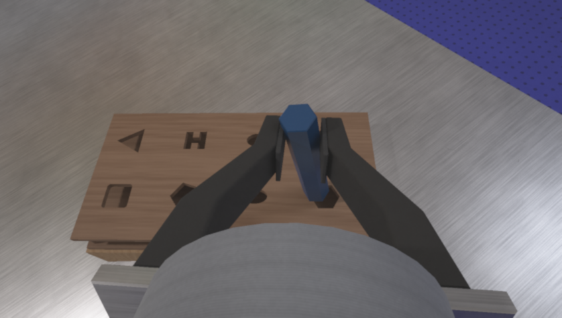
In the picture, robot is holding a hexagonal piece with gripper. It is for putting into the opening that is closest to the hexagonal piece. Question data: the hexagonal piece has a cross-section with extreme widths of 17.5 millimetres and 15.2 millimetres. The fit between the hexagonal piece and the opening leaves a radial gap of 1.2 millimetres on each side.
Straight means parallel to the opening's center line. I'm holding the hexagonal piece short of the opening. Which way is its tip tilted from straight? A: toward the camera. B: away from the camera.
B
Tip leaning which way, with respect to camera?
Away from the camera.
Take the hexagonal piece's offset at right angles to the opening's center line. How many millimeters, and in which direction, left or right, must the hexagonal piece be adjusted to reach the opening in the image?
6.5 mm, right
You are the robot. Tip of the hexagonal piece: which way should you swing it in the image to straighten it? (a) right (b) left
b
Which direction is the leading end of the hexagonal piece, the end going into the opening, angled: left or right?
right
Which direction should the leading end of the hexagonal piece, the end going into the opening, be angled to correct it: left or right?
left
